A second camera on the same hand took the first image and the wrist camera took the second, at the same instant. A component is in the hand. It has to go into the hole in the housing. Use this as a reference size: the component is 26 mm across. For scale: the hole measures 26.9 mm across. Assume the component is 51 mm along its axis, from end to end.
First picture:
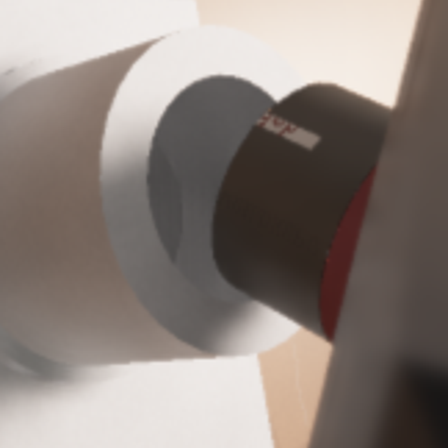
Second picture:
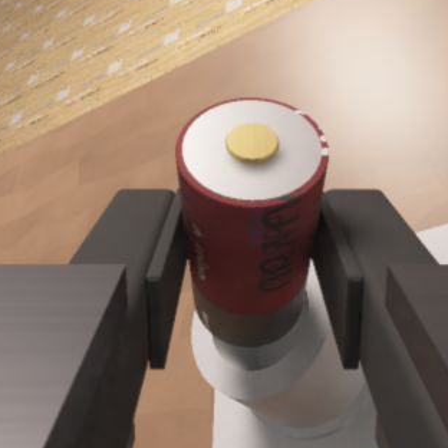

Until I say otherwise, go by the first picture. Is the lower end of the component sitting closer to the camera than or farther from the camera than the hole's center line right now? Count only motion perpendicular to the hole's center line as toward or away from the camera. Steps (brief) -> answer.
The first picture: tip at [290, 185], hole at [238, 186]
The second picture: tip at [248, 293], hole at [257, 312]
Let g be the gap along the axis, d the offset away from the first picture's camera, and s the offset downward in the first picture
s ≈ 1.1 mm
In the first picture it looks 5.9 mm out along the axis: 0.71 g + 0.7 d = 5.9
In the second picture it looks -2.1 mm across the axis (down is positive): -0.73 d - 0.68 s = -2.1
Solving: g = 6.5 mm, d = 1.9 mm
=> Farther

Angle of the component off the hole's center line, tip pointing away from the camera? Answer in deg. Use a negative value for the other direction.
-3

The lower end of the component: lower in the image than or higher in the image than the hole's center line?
Lower
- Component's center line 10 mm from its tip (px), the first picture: [358, 219]
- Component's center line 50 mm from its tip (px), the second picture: [252, 145]
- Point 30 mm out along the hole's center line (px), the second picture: [187, 256]
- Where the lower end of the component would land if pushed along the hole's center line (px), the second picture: [261, 304]
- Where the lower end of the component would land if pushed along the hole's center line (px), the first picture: [250, 193]

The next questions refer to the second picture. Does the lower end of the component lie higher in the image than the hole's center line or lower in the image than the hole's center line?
Higher

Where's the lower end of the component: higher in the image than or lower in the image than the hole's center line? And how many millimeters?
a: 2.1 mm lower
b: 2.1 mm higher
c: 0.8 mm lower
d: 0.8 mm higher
b
